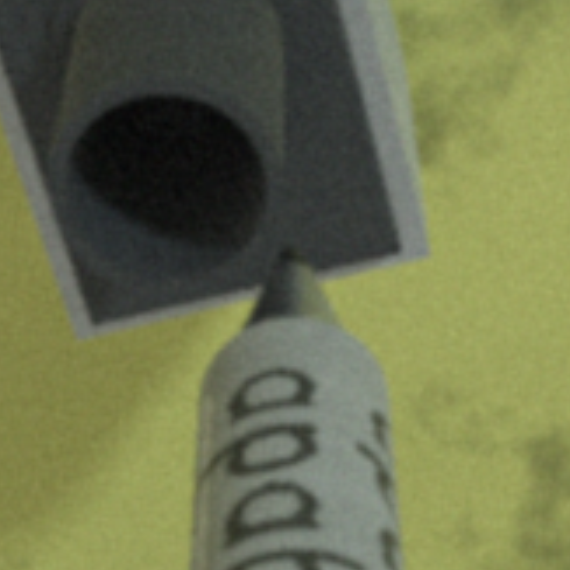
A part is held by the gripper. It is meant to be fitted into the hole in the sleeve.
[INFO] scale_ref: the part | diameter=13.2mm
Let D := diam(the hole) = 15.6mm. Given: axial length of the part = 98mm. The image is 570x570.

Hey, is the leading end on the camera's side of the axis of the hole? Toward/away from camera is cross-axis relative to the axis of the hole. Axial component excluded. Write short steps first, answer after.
Leading end at (291, 251), hole at (165, 188)
Gap along the axis ≈ 0.2 mm
Pushed straight in, it lands at (291, 251)
Its miss has a component of 56.9 px away from the camera
Scale that way ≈ 11.79 px/mm
Offset = 56.9 / 11.79 = 4.8 mm
So: No

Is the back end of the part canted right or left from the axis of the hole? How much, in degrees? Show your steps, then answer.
Leading end at (291, 251)
30 mm back along its center line: (294, 445)
If it were straight, that would be at (294, 445)
The difference has a component of 0.0 px left
At about 14.9 px/mm, that's 0.0 / 14.9 = 0.0 mm
Its back end leans asin(0.0 / 30) = 0° that way
So: 0°

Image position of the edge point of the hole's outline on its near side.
(167, 93)

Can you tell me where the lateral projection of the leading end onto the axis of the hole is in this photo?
(165, 189)

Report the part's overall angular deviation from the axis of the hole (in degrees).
0°
